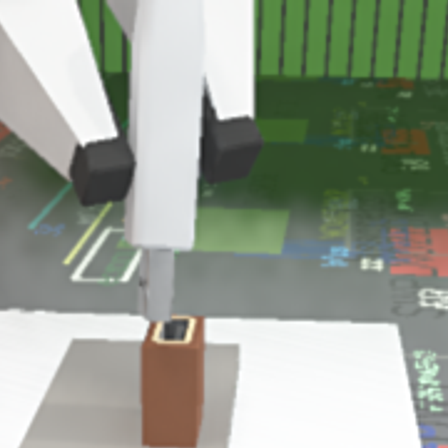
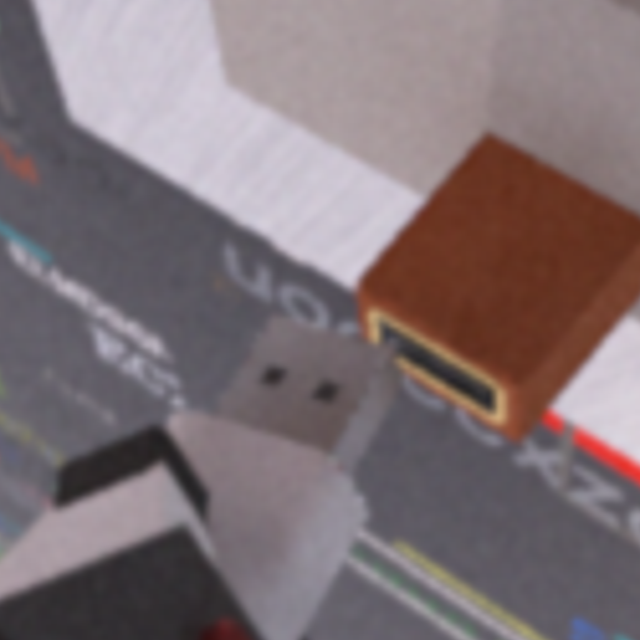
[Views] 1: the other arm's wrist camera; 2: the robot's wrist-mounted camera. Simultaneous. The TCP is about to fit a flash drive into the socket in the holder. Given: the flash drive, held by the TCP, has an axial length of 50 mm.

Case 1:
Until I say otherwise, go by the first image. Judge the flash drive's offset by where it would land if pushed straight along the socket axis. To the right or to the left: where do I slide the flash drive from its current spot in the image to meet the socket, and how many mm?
To the right, 4 mm
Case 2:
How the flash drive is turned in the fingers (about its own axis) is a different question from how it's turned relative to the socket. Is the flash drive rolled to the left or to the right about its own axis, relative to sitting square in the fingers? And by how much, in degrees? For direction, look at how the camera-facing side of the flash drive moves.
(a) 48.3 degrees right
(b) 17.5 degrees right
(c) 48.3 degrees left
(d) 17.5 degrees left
d
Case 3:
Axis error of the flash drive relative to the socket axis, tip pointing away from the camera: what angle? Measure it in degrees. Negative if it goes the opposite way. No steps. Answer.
-10.1
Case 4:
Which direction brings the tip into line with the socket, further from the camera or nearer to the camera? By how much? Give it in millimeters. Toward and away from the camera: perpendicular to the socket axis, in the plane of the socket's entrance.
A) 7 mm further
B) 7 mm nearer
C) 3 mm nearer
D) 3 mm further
A
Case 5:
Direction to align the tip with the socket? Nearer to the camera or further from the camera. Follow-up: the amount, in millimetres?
Further, 7 mm
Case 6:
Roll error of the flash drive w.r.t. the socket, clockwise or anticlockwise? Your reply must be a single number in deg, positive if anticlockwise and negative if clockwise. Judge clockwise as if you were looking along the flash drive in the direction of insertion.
12.7
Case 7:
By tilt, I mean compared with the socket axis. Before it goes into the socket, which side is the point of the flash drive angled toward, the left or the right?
It's angled toward the left.
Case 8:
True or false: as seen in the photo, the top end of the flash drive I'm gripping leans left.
False
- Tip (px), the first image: (153, 317)
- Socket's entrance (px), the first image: (174, 329)
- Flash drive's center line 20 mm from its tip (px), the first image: (160, 195)
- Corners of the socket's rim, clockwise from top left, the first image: (164, 318), (190, 319), (185, 341), (157, 340)
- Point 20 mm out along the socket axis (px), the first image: (175, 215)
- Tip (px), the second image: (339, 344)
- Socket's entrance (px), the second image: (436, 366)
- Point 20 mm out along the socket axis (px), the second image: (290, 538)
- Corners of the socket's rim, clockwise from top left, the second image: (377, 315), (496, 387), (495, 417), (380, 346)
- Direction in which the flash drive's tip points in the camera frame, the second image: [0.47, -0.84, 0.25]
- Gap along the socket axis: 4 mm
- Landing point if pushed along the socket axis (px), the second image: (370, 308)
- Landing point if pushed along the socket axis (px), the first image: (153, 341)
